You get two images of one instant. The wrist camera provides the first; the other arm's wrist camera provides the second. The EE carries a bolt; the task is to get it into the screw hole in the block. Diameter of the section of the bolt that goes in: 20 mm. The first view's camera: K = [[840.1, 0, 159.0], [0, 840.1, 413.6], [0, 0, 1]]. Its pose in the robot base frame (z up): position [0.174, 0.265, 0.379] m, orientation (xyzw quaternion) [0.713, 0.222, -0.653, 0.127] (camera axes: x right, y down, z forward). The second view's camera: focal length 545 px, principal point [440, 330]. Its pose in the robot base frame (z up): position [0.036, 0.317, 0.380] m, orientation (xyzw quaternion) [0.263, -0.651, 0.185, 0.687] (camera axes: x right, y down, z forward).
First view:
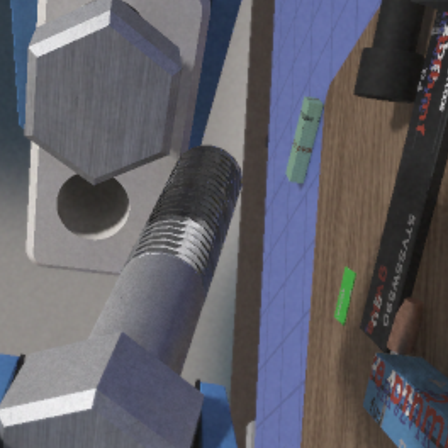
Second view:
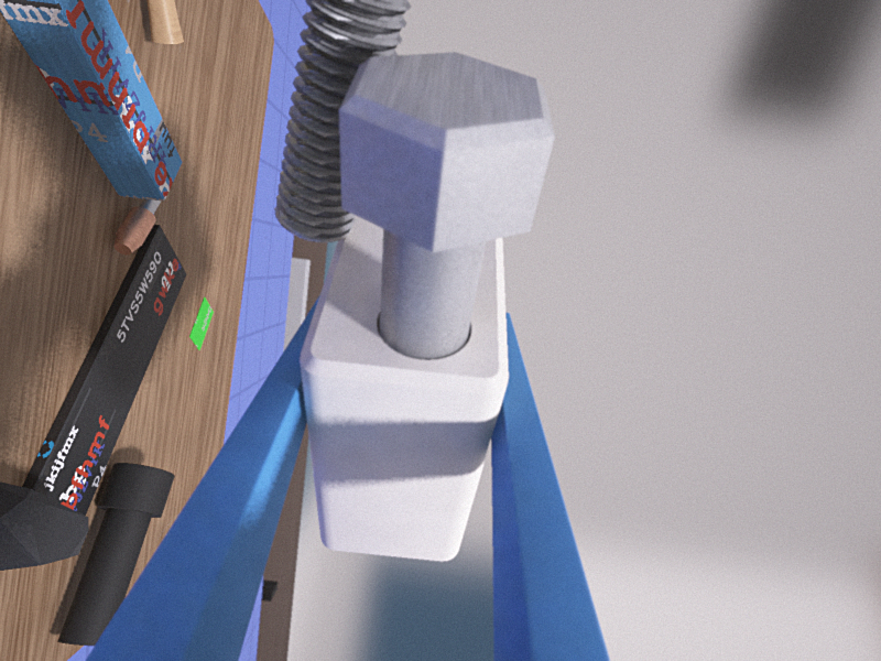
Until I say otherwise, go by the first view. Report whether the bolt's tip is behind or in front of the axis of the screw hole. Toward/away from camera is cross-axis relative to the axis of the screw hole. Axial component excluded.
In front
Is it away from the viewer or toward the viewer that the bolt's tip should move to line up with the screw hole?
Away
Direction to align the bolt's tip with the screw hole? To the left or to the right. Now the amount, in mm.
32.5 mm left
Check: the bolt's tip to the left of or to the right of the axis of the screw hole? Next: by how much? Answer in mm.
32.5 mm right
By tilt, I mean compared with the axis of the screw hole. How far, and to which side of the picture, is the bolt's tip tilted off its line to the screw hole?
13° to the right
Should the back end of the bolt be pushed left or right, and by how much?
Right, 13°
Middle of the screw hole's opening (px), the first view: [93, 206]
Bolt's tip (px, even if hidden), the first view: [207, 178]
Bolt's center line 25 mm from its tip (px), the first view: [192, 216]
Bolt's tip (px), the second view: [314, 220]
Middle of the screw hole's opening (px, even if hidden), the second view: [437, 214]
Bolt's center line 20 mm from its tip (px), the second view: [328, 149]
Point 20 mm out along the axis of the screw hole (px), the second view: [444, 145]
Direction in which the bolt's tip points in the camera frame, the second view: [-0.32, 0.70, 0.64]
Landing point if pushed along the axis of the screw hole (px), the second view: [314, 227]
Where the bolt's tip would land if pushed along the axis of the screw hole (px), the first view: [207, 175]
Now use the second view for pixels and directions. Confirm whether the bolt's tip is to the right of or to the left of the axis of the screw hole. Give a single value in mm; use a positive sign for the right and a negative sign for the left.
-32.3
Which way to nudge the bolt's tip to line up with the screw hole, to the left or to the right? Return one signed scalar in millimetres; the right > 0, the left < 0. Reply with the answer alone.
32.3
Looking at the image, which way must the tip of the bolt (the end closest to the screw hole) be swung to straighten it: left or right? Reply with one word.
right
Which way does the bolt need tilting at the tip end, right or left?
Right
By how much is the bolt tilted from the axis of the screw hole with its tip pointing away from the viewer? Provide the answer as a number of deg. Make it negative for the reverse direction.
-1
